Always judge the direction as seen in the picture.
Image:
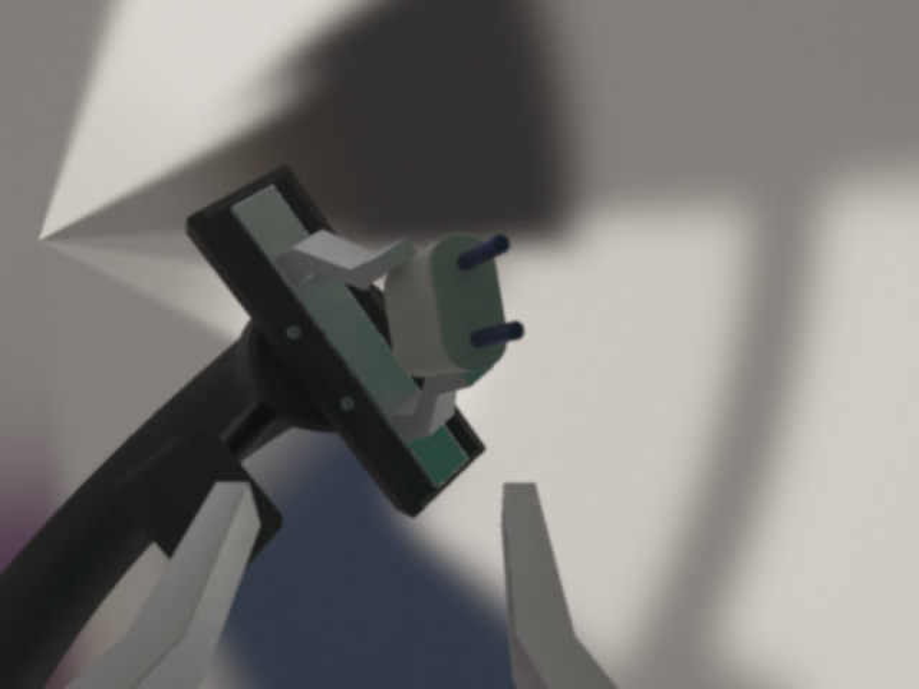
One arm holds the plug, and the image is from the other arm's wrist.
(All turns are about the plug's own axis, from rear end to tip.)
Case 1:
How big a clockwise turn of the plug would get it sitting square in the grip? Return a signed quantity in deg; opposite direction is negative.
-28
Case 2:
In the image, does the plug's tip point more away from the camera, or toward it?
toward
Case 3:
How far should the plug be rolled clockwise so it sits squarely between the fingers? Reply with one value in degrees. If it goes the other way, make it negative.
-28
